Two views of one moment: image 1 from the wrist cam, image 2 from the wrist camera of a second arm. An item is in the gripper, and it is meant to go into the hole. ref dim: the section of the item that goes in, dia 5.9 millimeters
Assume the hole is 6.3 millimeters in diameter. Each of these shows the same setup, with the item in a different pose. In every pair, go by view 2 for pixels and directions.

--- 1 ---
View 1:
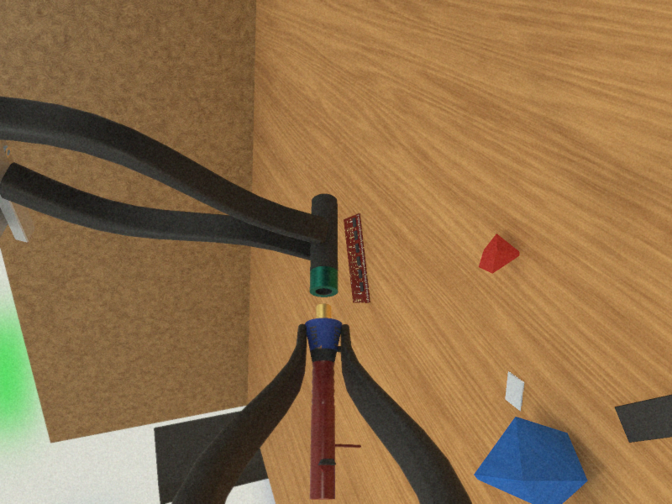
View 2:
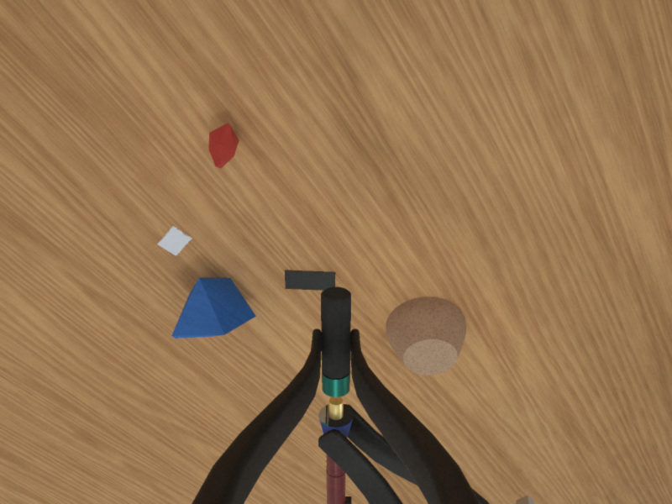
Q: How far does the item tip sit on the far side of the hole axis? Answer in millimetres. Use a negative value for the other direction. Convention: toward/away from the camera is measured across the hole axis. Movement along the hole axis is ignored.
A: 0.0
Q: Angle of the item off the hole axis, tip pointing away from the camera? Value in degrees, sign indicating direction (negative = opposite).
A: 0
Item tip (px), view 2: (336, 400)
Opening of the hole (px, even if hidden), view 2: (336, 388)
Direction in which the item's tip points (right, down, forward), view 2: [0.00, -0.91, -0.40]

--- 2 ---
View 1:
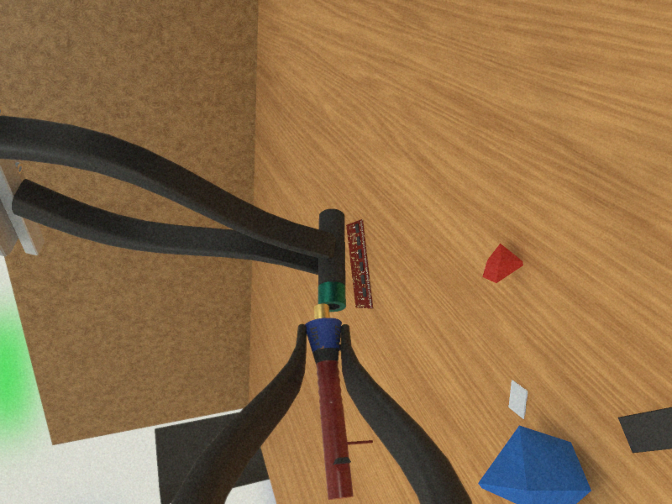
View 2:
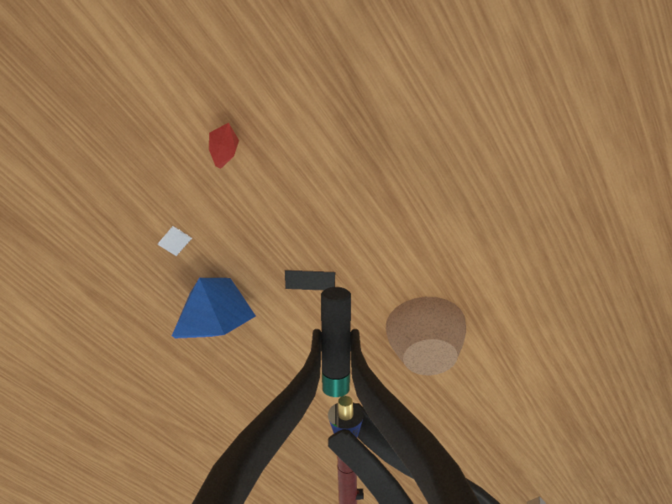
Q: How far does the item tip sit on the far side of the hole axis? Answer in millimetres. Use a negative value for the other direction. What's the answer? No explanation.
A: -5.4
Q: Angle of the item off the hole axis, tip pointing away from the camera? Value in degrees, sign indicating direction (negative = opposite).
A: -6
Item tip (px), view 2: (345, 401)
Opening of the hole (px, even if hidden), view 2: (336, 388)
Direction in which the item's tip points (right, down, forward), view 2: [-0.03, -0.87, -0.49]

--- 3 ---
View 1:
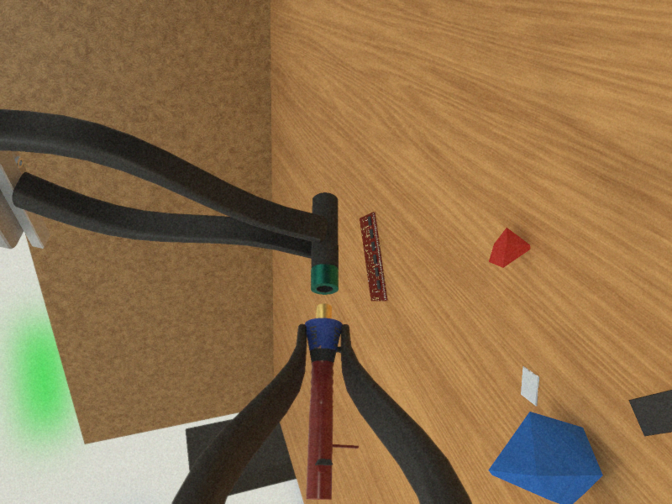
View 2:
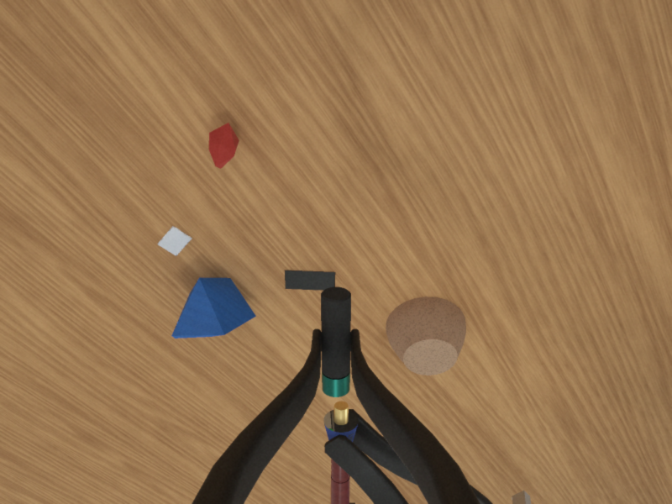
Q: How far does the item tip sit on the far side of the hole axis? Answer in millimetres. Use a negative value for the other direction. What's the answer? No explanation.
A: -0.6
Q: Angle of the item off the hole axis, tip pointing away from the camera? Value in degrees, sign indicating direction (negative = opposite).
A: 1
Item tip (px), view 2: (341, 405)
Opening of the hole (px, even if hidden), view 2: (336, 388)
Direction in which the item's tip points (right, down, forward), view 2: [0.01, -0.92, -0.39]

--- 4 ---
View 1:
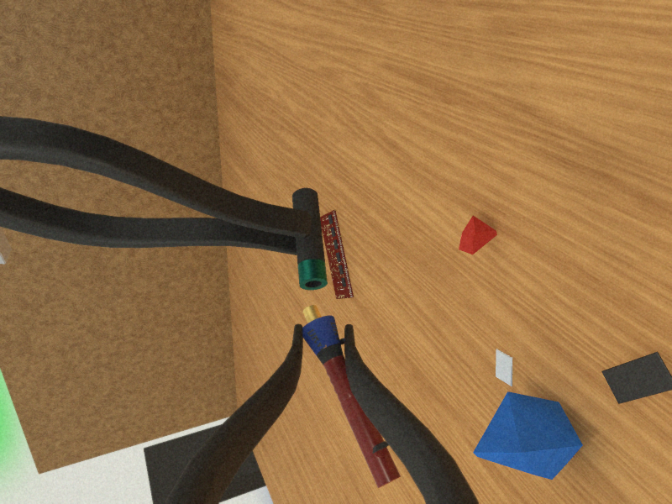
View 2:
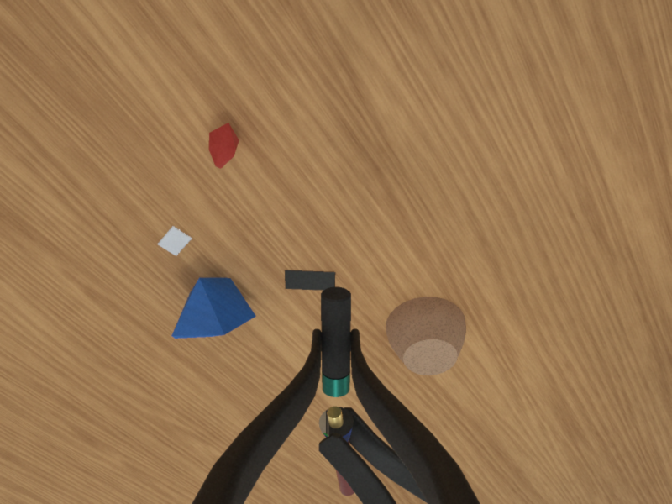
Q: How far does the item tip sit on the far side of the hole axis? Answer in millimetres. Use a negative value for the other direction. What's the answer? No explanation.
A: -2.3
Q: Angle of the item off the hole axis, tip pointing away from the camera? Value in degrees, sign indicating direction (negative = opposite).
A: -17
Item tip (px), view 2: (334, 412)
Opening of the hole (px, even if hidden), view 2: (336, 388)
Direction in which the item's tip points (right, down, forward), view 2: [-0.10, -0.75, -0.66]
